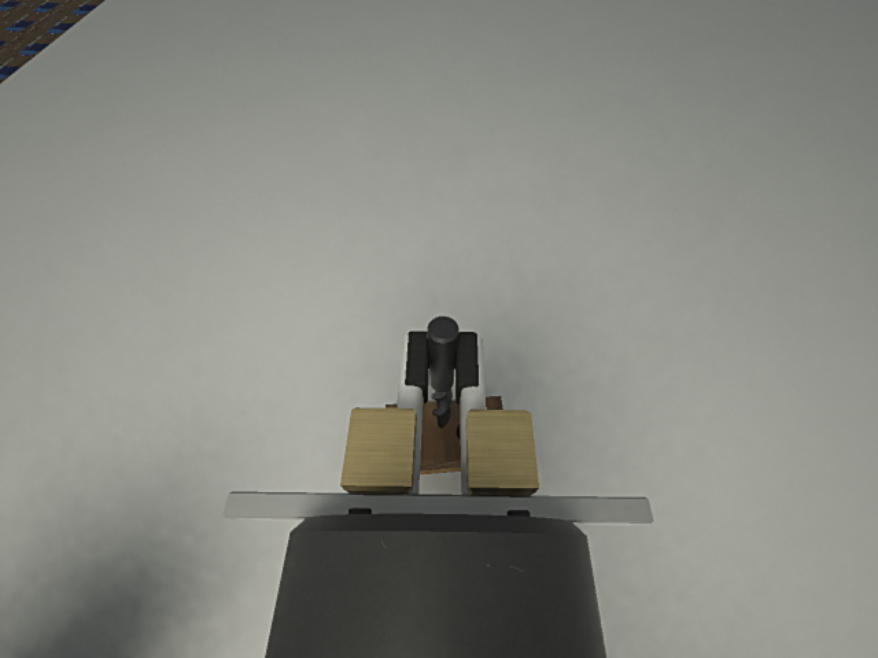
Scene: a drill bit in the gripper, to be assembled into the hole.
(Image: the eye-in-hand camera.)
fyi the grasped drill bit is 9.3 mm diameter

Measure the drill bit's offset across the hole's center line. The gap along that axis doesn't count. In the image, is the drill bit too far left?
Yes

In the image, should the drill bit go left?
No

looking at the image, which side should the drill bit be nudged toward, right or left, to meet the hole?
right

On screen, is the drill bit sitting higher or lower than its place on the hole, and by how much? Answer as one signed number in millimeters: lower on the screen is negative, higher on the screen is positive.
+5.0 mm
